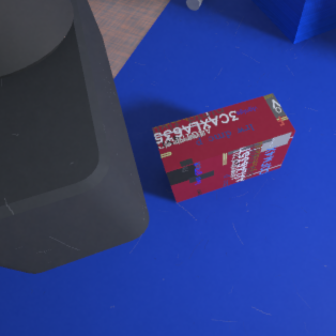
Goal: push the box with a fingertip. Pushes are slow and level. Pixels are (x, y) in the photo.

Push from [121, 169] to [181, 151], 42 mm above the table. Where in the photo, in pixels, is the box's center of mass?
[223, 150]

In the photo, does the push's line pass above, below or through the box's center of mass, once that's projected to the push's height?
Through it

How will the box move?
It slides along with almost no turn.
